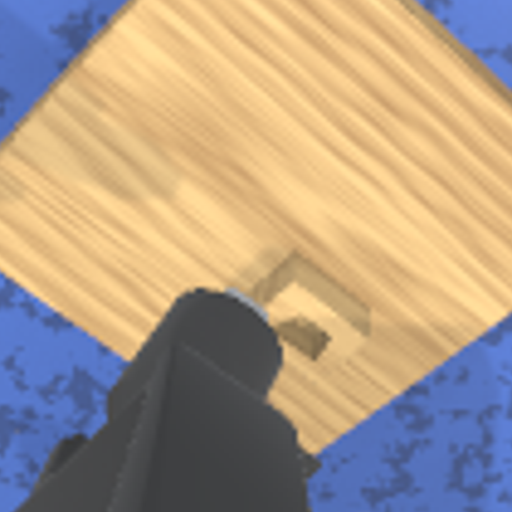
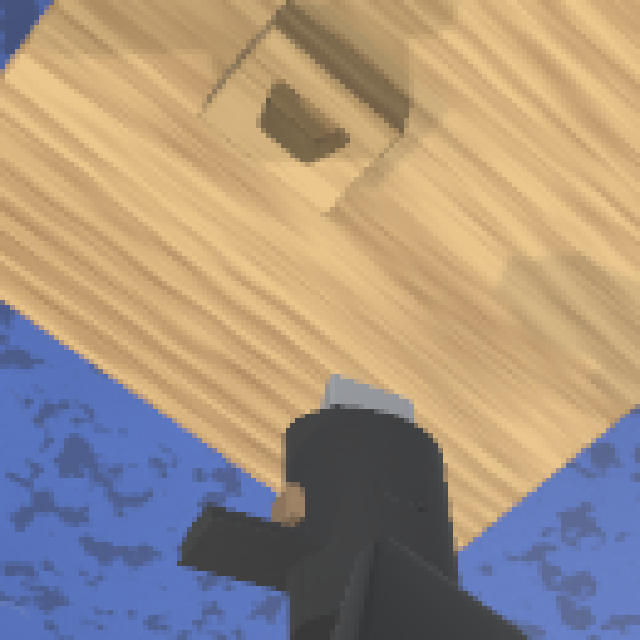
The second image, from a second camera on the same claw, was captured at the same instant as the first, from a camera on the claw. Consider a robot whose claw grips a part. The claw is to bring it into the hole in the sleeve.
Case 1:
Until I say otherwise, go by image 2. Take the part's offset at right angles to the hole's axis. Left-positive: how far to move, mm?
13 mm
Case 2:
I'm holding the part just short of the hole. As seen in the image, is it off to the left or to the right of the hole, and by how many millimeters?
To the right, 13 mm
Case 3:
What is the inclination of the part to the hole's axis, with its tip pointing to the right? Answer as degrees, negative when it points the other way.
-14
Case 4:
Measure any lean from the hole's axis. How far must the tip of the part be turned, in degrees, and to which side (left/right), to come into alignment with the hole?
14 degrees, right
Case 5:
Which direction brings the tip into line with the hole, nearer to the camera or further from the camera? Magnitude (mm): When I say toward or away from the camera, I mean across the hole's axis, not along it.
15 mm nearer
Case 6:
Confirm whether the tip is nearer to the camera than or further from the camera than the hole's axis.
further
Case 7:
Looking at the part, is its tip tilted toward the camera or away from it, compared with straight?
toward
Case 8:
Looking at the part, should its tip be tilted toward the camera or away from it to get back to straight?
away
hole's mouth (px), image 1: (304, 335)
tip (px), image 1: (241, 312)
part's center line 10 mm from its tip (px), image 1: (217, 351)
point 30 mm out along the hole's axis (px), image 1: (294, 487)
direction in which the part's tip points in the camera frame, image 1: [0.26, -0.40, 0.88]
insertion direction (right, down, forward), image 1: [0.07, -0.58, 0.81]
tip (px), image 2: (360, 403)
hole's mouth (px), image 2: (298, 127)
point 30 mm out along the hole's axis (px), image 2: (229, 289)
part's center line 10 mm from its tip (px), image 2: (367, 485)
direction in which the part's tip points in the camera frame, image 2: [-0.12, -0.71, 0.69]
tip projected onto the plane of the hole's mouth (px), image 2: (386, 299)
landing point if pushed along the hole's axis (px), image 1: (252, 229)
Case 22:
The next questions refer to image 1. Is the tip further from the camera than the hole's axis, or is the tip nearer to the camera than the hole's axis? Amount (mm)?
18 mm nearer
